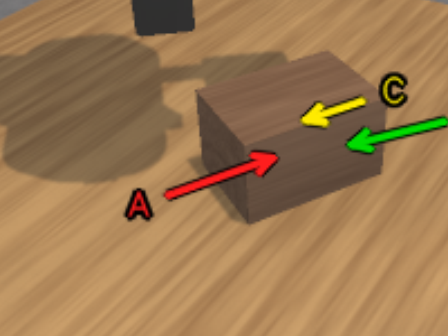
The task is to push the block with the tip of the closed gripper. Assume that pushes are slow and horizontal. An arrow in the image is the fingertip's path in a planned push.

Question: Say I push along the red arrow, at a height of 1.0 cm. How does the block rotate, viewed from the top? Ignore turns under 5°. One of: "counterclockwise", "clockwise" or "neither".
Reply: neither
